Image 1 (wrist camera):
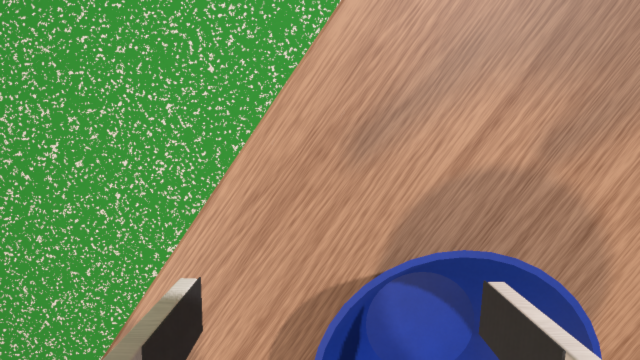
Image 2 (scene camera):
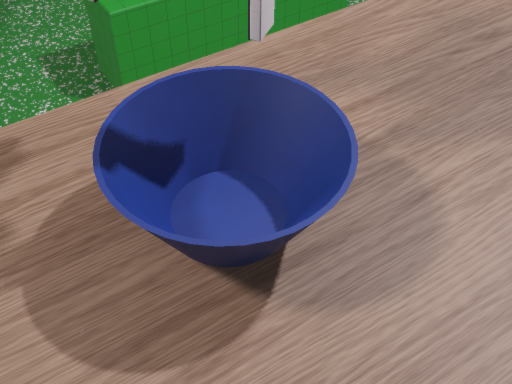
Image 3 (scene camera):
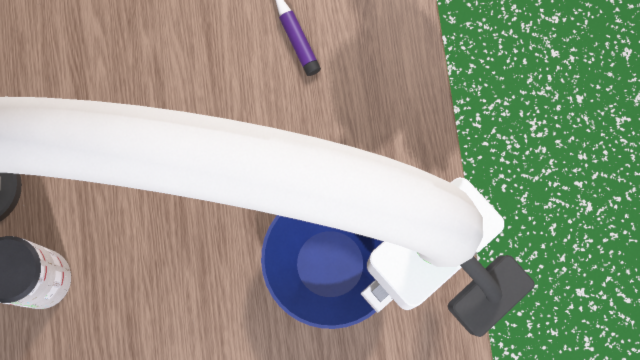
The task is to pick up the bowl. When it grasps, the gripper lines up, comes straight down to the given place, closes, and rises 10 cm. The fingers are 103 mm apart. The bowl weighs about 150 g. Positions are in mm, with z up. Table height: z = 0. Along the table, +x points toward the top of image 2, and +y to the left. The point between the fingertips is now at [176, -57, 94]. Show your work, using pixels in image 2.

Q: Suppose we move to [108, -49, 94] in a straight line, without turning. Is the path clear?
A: Path of the gripper's tip: [177, 12] to [149, 78]
Height above the table: 94 mm to 94 mm
Nothing is in the way.
Answer: Yes
